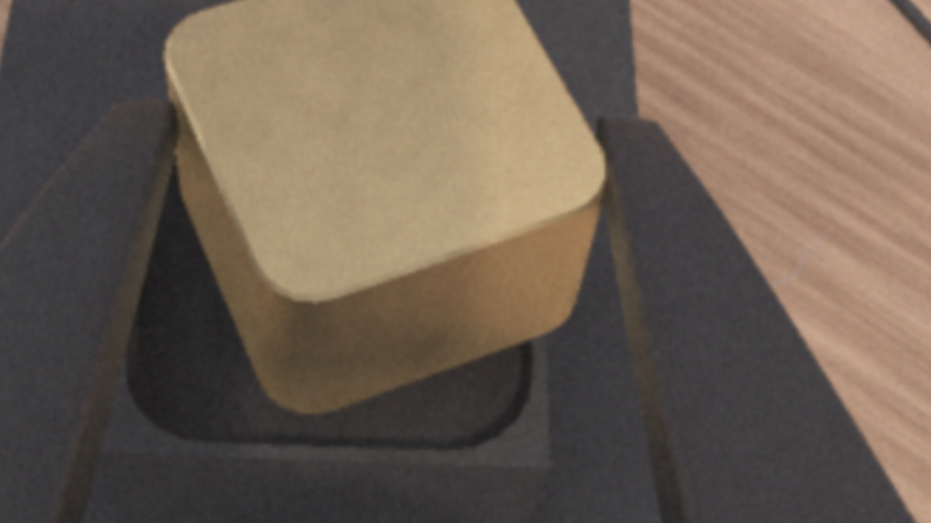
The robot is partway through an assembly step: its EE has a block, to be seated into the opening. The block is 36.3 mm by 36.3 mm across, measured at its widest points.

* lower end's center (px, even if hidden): (375, 236)
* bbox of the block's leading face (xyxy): [171, 73, 588, 426]
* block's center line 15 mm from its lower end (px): (380, 160)
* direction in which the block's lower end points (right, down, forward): [-0.07, 0.55, 0.83]
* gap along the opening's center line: 1.2 mm
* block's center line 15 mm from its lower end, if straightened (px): (380, 160)
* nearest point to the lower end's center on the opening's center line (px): (335, 260)
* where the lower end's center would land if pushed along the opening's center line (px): (375, 242)
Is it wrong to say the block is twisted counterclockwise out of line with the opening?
No
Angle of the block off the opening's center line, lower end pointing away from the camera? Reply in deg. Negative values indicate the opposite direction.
0
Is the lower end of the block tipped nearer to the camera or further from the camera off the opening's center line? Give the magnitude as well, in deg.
0°
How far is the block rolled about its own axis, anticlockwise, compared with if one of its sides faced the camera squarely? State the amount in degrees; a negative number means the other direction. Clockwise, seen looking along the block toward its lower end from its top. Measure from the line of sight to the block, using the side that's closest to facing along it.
25
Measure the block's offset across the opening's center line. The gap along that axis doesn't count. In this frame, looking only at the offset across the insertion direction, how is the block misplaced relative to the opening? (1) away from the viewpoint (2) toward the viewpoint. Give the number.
1
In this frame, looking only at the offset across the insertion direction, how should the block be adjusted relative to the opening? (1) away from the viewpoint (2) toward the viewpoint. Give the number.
2
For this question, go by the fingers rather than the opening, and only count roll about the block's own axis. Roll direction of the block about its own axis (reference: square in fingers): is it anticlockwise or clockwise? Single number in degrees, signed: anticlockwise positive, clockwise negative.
24
